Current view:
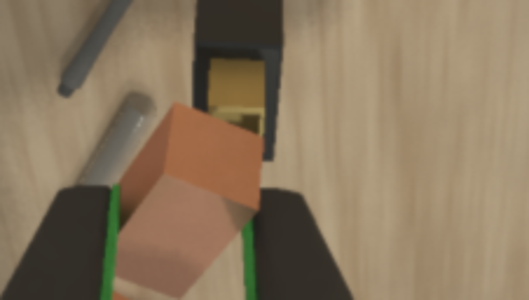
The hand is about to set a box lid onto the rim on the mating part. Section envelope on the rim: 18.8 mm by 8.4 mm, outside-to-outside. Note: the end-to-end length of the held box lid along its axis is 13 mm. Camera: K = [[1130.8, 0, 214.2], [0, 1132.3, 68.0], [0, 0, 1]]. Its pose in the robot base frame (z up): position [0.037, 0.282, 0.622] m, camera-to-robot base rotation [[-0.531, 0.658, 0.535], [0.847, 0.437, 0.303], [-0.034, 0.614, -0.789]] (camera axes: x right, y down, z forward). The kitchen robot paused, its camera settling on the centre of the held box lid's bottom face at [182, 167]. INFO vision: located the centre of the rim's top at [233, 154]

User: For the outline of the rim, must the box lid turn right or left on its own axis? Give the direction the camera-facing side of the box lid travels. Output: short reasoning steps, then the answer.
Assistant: Across its leading end, its midline runs from [139, 150] to [224, 183]
Matched to the rim, that would run from [135, 163] to [229, 171]
So it's rolled about 25° right
So: left

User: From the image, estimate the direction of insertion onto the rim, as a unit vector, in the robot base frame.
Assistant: [0.00, 0.00, -1.00]

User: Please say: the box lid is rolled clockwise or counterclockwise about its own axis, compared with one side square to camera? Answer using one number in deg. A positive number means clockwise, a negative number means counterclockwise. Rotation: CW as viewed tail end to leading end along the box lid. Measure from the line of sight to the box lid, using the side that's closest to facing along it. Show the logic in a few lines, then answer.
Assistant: Across its leading end, its midline runs from [139, 150] to [224, 183]
Square to the camera, that would run from [135, 160] to [229, 173]
So it's rolled about 20° clockwise
So: 20

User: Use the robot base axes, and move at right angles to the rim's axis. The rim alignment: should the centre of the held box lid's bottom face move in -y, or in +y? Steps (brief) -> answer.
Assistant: Move right ≈ 7.5 mm, along [-0.49, 0.87, 0.00]
Move away from the camera ≈ 4.9 mm, along [0.87, 0.49, 0.00]
y: 7.5 × 0.87 + 4.9 × 0.49 = 8.9 mm
So: +y

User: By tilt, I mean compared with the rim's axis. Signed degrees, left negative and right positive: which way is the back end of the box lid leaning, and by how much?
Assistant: -3°

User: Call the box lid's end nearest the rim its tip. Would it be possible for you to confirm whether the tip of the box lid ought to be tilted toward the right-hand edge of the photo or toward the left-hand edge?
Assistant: It ought to be tilted toward the left-hand edge.

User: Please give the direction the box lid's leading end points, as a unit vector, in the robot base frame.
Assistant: [-0.12, -0.01, -0.99]

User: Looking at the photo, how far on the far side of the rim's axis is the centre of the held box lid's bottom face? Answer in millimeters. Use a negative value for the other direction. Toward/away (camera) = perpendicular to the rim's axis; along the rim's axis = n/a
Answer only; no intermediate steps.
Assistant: -4.9

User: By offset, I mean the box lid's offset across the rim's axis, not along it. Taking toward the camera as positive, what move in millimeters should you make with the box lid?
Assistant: -4.9 mm

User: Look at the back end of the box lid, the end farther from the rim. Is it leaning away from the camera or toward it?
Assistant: Away

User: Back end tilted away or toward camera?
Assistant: away

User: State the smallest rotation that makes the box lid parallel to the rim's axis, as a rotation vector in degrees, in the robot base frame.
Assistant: [1, -7, 0]

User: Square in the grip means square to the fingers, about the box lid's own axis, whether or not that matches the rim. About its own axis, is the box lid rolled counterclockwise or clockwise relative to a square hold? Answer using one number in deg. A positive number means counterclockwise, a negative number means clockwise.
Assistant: -25
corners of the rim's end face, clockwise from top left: [207, 105], [264, 108], [257, 199], [204, 197]
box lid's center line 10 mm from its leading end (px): [174, 222]
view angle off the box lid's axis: 49 degrees
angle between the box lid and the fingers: 13 degrees
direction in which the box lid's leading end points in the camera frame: [0.09, -0.69, 0.72]
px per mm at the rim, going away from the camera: 4.9
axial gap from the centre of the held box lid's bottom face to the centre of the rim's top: 8.9 mm
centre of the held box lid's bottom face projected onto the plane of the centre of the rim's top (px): [185, 127]
